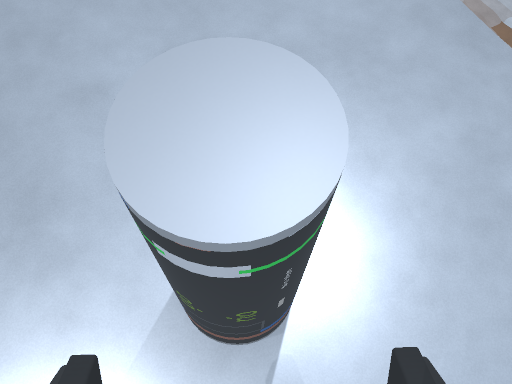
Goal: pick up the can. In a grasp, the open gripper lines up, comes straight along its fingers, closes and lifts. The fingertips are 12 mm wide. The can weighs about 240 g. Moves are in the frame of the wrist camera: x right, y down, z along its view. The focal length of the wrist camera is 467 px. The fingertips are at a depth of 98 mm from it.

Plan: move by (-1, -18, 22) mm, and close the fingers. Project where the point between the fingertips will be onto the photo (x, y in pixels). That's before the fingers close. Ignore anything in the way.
(245, 273)

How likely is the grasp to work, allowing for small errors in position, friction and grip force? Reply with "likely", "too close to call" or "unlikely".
unlikely
